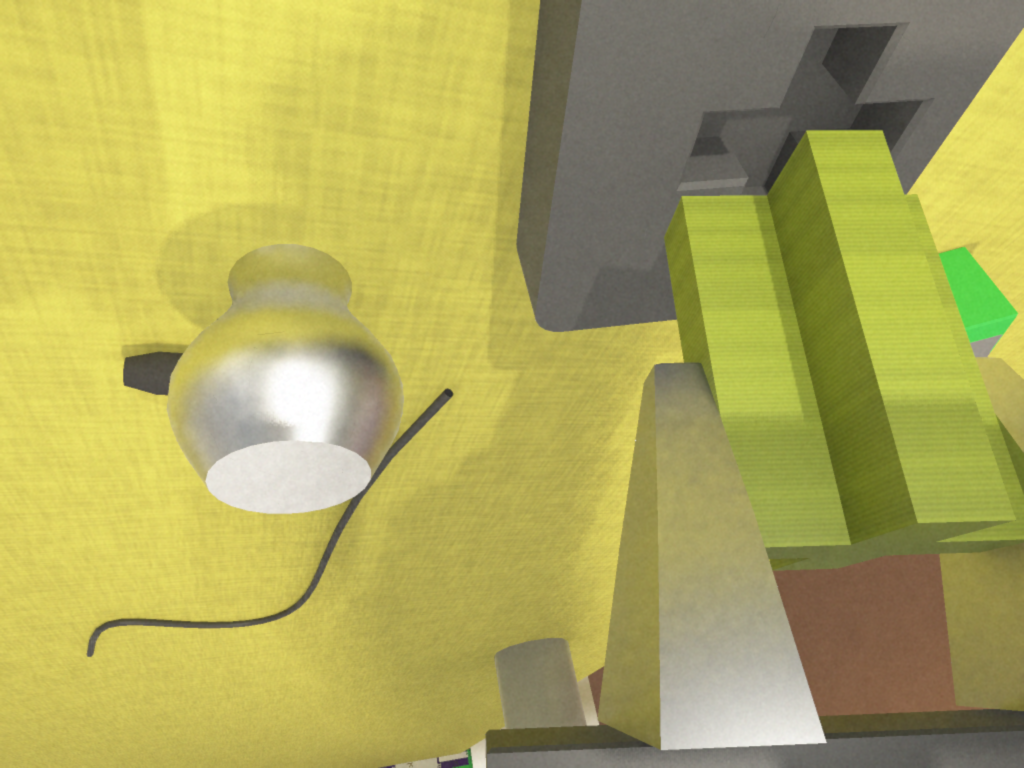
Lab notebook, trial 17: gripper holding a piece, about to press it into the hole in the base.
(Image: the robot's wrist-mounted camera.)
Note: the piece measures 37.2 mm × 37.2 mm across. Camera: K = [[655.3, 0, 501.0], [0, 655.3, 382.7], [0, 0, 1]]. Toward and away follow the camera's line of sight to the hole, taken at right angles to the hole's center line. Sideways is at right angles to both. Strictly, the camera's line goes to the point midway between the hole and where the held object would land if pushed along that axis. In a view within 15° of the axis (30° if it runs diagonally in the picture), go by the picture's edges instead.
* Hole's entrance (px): [801, 145]
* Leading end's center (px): [785, 216]
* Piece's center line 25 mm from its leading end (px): [820, 355]
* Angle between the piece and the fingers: 0.0 degrees
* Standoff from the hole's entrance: 17.0 mm
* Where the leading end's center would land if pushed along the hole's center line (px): [745, 151]
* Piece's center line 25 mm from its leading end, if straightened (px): [859, 336]
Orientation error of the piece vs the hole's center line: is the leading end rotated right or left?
Right
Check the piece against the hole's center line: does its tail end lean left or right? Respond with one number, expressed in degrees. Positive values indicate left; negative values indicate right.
13.1
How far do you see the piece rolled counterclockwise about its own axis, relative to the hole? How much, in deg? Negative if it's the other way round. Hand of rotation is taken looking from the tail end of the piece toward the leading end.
2.6
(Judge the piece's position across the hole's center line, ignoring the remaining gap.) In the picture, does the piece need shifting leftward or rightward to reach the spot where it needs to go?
It needs shifting rightward.
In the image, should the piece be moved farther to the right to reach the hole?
Yes
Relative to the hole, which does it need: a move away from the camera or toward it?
away
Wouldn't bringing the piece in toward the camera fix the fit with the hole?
No
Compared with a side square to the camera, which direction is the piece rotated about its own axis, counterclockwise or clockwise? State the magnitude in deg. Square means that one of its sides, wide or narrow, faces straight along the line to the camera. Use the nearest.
30.8 degrees clockwise
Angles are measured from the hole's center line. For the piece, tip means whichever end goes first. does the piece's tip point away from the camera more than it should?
no
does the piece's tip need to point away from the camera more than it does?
yes
